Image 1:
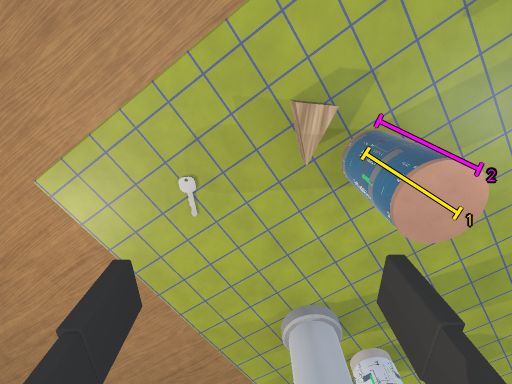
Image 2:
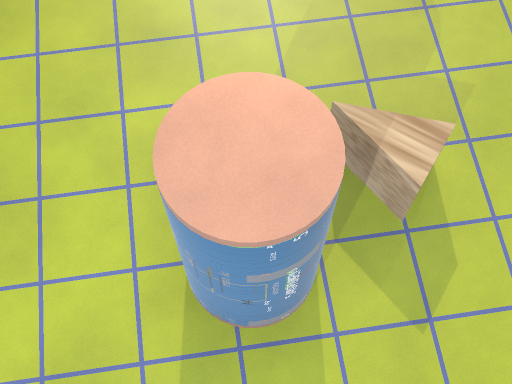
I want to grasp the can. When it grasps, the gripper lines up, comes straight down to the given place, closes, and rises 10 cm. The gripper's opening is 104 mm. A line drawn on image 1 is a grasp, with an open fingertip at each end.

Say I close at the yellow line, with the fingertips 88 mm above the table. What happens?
It's held firmly, and lifts cleanly.
